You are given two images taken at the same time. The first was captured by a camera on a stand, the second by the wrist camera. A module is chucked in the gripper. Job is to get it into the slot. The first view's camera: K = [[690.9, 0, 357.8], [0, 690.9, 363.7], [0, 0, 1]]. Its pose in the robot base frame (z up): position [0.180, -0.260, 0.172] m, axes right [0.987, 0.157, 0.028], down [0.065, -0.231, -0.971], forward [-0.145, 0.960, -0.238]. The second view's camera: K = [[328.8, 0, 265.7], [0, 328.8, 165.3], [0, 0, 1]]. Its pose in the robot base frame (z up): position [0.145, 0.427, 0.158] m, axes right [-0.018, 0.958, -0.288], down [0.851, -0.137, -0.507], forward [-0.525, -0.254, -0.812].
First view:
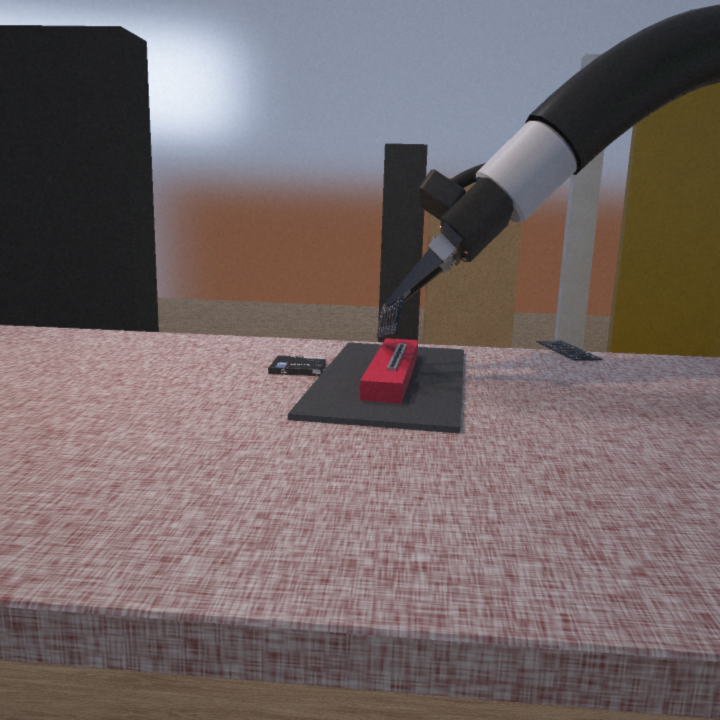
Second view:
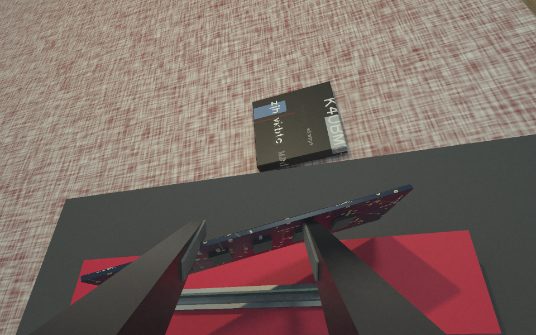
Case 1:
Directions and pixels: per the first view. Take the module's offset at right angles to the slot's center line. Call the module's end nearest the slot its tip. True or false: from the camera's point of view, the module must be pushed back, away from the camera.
False
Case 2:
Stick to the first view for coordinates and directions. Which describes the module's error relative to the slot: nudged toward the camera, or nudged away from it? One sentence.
It's nudged away from the camera.
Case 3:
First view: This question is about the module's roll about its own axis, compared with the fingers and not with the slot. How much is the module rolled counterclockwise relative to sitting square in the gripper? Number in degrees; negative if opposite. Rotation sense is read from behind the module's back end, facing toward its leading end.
16
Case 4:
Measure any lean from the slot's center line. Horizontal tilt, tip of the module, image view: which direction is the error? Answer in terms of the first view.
Left
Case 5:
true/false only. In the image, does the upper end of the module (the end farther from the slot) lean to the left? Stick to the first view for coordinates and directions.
false
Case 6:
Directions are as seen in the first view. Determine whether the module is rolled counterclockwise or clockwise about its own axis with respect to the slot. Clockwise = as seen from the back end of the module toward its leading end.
counterclockwise
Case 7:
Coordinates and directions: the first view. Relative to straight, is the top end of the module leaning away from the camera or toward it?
It leans 16 degrees away from the camera.
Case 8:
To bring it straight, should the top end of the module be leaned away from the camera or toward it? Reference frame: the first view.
Lean it 16 degrees toward the camera.
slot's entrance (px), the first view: (397, 354)
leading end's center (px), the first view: (385, 335)
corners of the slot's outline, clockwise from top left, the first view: (400, 344), (403, 344), (393, 366), (389, 366)
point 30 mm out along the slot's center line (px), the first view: (398, 323)
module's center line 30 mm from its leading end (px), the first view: (391, 305)
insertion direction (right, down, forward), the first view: [-0.03, 0.97, 0.24]
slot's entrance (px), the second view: (243, 297)
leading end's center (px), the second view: (258, 252)
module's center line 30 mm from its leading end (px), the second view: (256, 233)
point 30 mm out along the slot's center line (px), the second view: (212, 280)
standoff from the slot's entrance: 15.6 mm
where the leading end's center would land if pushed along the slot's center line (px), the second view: (270, 263)
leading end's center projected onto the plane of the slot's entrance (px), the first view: (385, 351)
